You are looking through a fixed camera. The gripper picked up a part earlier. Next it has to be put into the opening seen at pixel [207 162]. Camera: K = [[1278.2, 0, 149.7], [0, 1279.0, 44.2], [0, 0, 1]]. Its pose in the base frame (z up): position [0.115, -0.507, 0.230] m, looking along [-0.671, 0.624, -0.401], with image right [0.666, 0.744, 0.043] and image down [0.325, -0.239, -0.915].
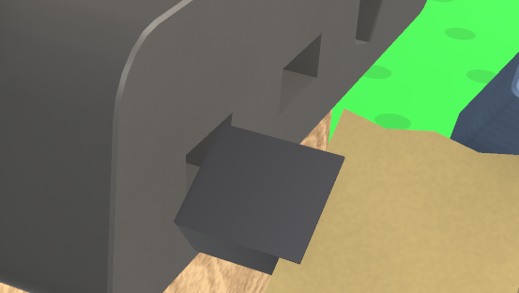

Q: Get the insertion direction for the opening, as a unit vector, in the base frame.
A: [-0.94, -0.35, 0.00]

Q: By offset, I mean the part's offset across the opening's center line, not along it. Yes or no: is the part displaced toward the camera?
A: Yes

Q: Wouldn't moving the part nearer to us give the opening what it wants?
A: No

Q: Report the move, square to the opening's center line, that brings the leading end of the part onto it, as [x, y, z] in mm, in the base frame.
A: [-8.6, 23.1, -9.9]

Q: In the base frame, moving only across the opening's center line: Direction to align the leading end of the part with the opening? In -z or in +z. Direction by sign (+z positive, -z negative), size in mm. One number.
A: -9.9

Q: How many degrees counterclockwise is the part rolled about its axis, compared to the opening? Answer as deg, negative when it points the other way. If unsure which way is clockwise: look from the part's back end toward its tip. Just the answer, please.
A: 32

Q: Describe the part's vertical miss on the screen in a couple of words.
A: Too far down

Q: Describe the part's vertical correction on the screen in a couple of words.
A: Move it up

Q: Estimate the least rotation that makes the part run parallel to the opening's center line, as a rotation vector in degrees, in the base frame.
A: [0, 0, 0]

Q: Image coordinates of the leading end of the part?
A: (203, 190)

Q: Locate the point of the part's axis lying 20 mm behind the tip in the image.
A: (330, 228)

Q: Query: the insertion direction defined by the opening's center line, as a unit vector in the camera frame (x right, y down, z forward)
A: [-0.88, -0.22, 0.41]

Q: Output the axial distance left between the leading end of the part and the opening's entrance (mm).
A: 10.3 mm

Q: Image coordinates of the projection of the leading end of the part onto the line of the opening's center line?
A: (263, 178)

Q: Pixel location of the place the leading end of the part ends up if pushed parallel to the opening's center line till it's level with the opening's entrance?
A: (142, 172)
